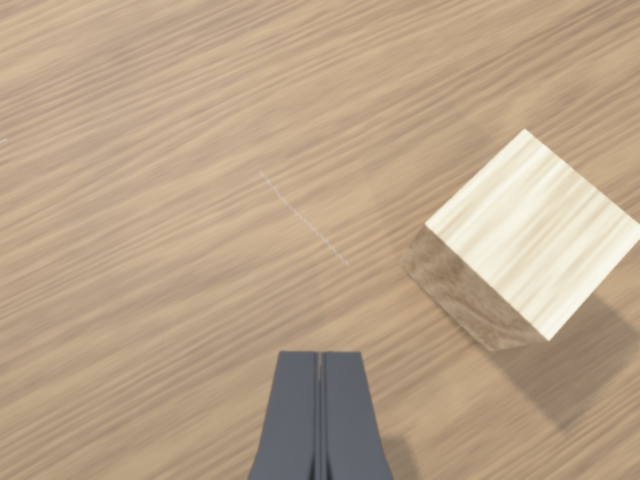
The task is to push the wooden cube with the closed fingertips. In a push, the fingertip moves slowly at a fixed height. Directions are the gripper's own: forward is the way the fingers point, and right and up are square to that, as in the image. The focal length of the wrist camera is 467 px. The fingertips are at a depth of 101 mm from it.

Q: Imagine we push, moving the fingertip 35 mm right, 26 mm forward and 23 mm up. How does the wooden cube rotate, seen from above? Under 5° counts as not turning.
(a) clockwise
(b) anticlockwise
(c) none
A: a

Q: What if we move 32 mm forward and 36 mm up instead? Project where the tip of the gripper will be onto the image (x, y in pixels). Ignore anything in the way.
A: [321, 161]

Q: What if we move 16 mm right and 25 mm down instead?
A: [382, 445]

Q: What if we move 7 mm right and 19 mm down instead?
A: [346, 429]

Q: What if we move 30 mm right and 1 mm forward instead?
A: [456, 373]
